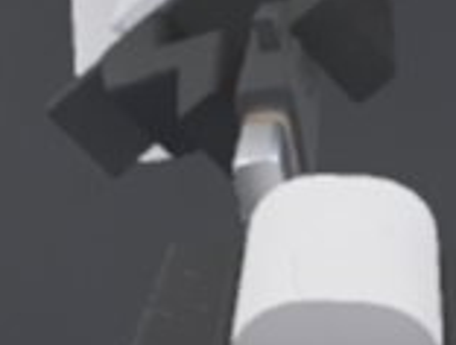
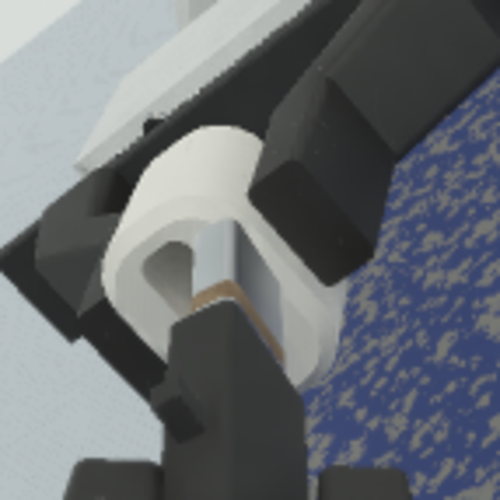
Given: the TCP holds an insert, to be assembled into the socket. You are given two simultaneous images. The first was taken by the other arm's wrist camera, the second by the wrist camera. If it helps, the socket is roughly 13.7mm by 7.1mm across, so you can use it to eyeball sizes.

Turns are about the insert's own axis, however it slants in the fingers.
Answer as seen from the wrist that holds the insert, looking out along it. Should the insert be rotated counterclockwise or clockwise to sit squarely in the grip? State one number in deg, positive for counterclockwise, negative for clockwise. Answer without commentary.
-31.2
